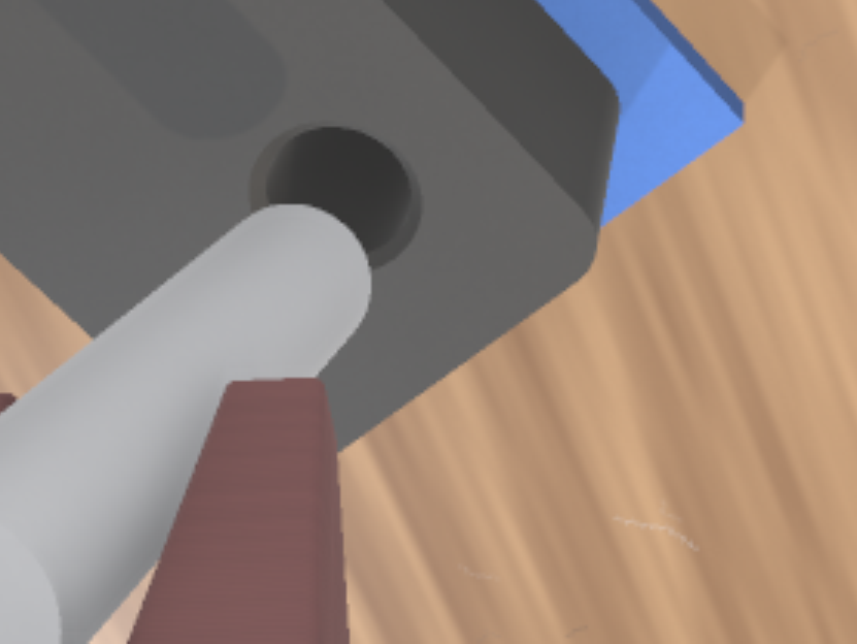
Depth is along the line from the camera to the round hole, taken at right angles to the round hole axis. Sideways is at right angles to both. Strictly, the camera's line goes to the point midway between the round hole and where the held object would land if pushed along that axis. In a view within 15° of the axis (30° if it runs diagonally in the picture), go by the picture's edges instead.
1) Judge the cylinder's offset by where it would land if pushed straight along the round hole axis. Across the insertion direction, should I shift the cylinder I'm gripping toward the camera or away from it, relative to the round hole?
I should shift it away from the camera.

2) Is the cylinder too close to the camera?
Yes.

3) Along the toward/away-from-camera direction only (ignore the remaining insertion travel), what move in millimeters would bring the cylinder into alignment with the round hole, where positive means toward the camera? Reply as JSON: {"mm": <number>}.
{"mm": -1.2}

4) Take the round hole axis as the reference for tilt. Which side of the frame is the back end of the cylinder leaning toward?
Left

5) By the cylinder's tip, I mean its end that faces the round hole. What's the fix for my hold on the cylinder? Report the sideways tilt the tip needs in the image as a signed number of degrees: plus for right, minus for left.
-10°

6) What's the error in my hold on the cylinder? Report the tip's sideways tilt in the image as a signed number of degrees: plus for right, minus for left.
10°

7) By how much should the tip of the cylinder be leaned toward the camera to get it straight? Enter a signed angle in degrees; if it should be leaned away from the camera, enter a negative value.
11°
